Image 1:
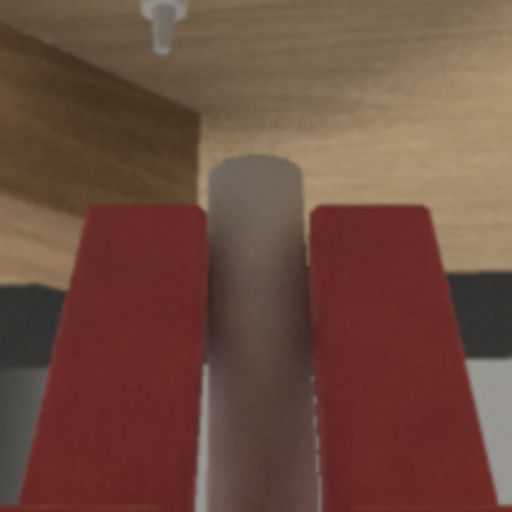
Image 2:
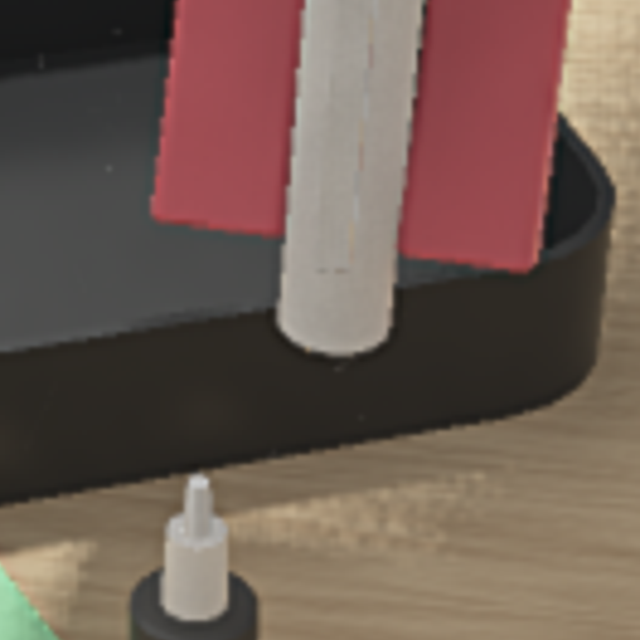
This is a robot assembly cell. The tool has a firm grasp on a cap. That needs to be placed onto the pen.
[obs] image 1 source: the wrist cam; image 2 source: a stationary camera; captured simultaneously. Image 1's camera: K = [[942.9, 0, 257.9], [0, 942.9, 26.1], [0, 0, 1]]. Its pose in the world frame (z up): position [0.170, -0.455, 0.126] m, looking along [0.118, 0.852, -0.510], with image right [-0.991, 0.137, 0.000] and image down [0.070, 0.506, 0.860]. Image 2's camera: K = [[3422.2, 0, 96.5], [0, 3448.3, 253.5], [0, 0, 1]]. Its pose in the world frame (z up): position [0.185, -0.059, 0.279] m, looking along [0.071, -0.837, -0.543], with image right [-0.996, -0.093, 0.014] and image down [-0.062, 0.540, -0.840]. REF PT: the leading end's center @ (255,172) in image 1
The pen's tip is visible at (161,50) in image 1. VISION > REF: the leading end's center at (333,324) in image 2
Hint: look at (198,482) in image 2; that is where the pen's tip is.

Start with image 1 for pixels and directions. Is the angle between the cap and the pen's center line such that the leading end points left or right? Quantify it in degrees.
Left, 1°
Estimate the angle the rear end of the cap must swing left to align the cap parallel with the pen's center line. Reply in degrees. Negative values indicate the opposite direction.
1
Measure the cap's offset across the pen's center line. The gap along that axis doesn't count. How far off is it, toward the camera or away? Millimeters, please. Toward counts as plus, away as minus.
+4.9 mm
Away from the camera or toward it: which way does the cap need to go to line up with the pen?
away
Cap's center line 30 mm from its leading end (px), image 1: (261,443)
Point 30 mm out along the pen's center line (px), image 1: (148,271)
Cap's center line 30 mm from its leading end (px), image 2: (357,66)
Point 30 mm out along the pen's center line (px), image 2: (207,239)
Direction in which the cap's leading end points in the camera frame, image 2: [-0.04, 0.85, 0.53]
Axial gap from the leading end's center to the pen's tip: 19.2 mm
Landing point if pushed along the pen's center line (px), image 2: (324,476)
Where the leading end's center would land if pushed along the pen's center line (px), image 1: (255,34)
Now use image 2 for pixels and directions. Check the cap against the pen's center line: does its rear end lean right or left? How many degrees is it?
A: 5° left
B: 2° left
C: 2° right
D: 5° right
C
